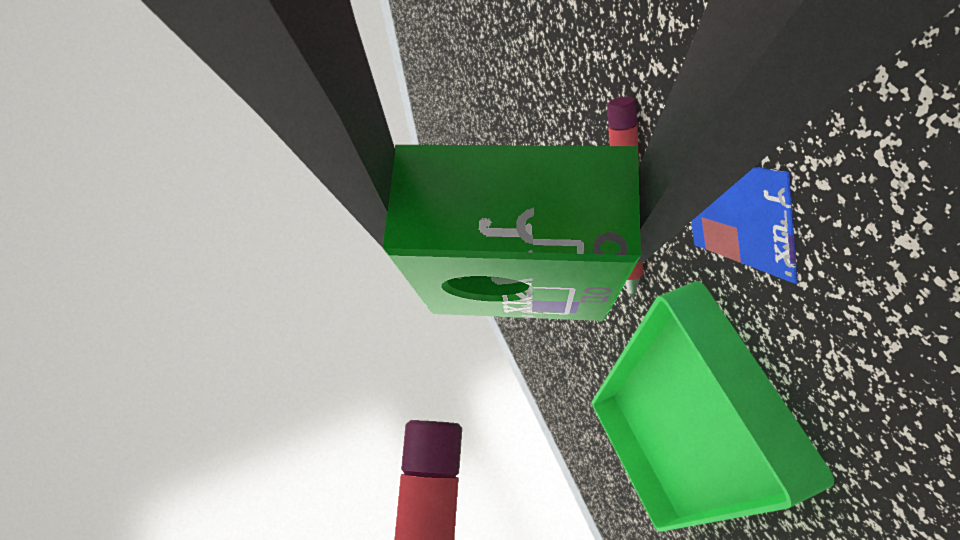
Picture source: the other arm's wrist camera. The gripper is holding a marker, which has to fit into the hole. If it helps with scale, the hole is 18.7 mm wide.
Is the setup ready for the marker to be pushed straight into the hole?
No. Shift the marker 10 mm to the right and 18 mm nearer to the camera. Then guide it straight in.
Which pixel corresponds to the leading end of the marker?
[434, 421]
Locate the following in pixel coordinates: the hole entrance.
[487, 289]
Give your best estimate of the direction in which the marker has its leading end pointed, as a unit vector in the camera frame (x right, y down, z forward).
[0.06, -0.95, 0.30]
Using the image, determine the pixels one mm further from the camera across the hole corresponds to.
1.2
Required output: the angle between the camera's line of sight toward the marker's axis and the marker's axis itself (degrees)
88
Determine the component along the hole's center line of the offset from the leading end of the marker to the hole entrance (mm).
29
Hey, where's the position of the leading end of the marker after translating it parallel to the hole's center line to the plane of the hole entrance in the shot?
[444, 305]
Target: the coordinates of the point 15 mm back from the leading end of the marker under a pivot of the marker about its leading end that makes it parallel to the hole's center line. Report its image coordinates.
[428, 488]
